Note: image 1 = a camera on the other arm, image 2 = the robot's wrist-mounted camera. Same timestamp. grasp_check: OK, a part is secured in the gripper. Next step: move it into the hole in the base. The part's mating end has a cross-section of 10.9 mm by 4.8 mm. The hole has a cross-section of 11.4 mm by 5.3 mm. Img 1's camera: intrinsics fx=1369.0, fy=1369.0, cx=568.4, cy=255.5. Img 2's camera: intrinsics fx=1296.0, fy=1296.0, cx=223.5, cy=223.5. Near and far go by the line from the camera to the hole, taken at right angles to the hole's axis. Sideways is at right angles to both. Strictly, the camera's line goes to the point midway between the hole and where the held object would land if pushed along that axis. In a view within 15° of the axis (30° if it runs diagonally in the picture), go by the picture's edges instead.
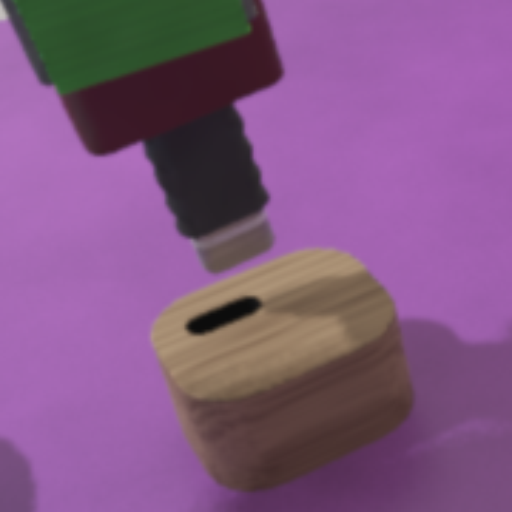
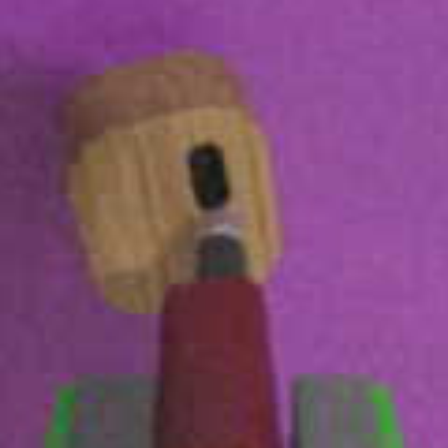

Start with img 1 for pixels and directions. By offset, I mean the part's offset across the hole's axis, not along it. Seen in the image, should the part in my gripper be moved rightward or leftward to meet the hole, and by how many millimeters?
Leftward, 4.4 mm

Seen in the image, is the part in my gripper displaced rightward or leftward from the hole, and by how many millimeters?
Rightward, 4.4 mm

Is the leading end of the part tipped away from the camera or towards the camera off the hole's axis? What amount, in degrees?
Away, 11 degrees

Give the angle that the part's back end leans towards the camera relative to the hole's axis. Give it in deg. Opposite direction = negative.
11

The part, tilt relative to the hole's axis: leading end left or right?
Right

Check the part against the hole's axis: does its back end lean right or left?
Left
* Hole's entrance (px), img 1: [224, 315]
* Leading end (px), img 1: [239, 252]
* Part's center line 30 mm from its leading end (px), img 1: [176, 90]
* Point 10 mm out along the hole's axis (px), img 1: [207, 259]
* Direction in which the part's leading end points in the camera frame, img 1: [0.09, 0.68, 0.73]
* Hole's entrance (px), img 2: [208, 177]
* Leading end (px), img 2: [224, 242]
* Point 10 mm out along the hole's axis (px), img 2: [221, 218]
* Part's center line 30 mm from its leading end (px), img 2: [224, 379]
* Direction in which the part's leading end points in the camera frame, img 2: [0.00, -0.51, 0.86]
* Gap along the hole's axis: 9.2 mm
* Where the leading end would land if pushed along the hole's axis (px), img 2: [212, 204]
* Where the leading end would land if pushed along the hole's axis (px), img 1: [253, 304]

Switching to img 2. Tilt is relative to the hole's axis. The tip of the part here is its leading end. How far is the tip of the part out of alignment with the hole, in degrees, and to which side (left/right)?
9 degrees, right

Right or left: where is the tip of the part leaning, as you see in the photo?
right
